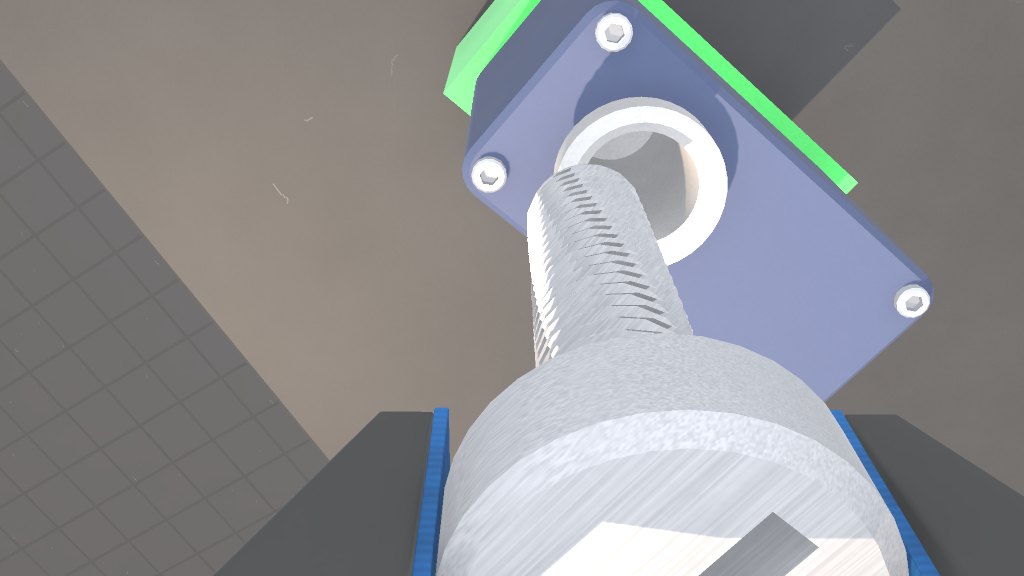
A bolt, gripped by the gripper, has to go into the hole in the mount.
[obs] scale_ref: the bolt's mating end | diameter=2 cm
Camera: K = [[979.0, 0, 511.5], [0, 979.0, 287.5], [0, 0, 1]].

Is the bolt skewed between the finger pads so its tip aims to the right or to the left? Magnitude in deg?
0°
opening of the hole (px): (641, 192)
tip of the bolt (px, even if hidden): (585, 217)
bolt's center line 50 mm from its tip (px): (614, 355)
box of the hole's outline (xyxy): [582, 134, 700, 247]
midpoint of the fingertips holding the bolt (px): (634, 450)
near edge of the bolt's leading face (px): (569, 168)
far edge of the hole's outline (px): (656, 244)
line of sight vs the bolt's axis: 20°
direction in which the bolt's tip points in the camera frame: [0.00, -0.40, 0.92]
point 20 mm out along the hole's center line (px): (656, 230)
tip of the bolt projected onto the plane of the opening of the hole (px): (580, 194)
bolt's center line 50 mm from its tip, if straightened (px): (614, 355)
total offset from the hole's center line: 10.9 mm
